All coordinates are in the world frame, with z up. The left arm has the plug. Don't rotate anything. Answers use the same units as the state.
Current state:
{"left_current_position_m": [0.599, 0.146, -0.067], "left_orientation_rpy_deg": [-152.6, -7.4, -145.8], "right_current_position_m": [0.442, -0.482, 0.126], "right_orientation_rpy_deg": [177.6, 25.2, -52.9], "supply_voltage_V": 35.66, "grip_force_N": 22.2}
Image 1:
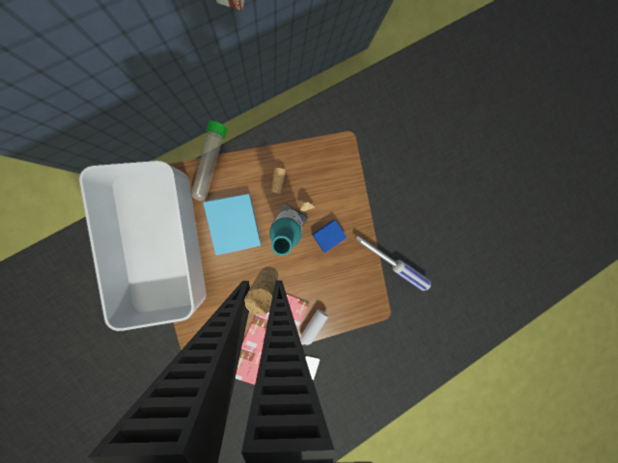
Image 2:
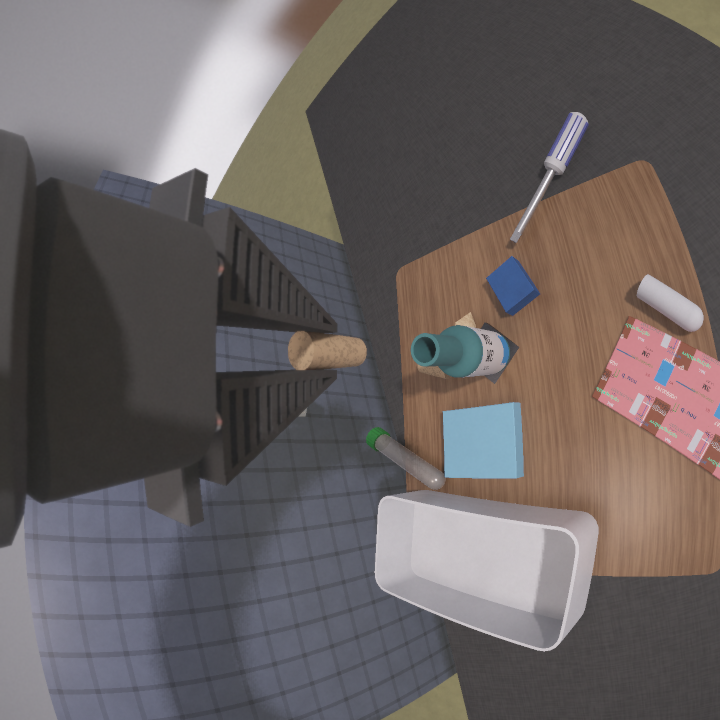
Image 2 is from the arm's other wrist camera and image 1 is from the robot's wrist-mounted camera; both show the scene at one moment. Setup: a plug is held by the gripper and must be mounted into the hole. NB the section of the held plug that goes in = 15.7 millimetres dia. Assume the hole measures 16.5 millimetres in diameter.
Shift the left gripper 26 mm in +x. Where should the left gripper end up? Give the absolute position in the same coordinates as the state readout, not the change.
[0.625, 0.146, -0.067]

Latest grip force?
22.2 N
